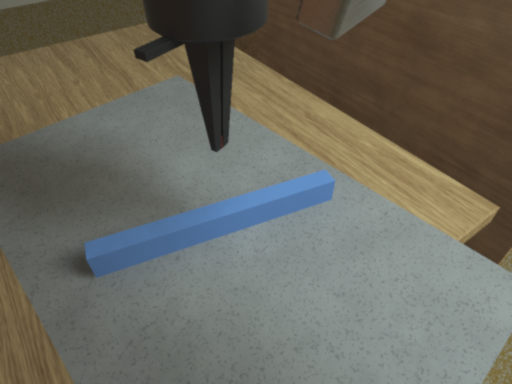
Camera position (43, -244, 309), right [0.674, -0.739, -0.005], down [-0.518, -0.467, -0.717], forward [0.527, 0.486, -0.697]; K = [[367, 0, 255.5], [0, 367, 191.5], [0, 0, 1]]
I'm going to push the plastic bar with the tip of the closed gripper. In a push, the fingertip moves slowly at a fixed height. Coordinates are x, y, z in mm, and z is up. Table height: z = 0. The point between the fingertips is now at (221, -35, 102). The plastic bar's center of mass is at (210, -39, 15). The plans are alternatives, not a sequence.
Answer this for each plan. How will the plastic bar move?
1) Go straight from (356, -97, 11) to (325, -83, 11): It slides along with almost no turn.
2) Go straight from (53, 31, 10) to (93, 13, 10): It slides along with almost no turn.
